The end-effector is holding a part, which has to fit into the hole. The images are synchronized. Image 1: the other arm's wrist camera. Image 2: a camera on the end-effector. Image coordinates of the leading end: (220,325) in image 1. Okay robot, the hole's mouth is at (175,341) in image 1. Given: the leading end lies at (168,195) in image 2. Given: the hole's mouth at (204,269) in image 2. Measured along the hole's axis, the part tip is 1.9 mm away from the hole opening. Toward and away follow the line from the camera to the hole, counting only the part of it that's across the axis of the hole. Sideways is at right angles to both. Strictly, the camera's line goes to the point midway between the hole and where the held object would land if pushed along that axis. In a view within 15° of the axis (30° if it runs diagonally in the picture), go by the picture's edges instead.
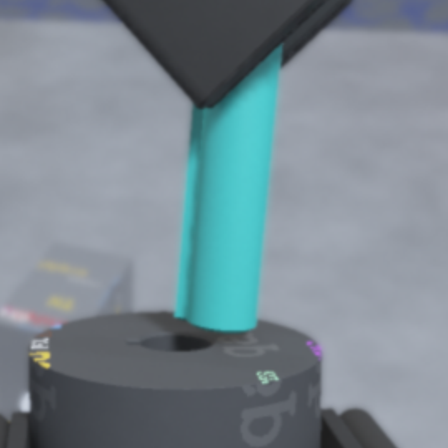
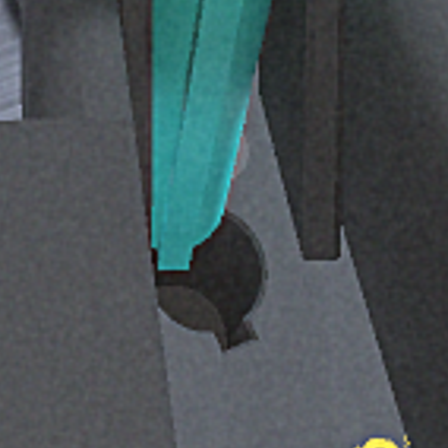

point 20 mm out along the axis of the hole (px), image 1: (176,187)

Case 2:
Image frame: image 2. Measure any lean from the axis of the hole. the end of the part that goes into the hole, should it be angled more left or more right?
left

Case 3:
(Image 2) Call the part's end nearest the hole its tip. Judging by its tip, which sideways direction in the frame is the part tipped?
Right
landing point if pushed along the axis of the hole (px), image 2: (166,202)

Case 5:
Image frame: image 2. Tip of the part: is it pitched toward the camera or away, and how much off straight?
Toward, 3°

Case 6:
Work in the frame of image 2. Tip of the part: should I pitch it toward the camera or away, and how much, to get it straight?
Away, 3°

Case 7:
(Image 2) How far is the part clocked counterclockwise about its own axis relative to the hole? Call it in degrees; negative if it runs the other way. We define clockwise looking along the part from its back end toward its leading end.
-22

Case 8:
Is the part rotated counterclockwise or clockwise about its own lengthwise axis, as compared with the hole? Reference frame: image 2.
clockwise

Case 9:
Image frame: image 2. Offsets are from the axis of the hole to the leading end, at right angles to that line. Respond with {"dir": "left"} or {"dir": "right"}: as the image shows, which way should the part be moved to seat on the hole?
{"dir": "right"}

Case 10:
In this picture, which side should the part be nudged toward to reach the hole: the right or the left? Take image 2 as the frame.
It should be nudged toward the right.
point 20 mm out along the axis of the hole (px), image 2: (233,201)
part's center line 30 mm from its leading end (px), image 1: (241,92)

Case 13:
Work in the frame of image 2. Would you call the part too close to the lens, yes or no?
No
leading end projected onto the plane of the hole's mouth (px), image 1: (220,339)
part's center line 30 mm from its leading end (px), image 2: (193,46)

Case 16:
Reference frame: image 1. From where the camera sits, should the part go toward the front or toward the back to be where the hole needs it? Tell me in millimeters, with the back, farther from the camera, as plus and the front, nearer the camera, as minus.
-1.3 mm

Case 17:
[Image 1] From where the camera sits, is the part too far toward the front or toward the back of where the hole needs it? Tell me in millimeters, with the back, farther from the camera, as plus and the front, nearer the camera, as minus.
+1.3 mm
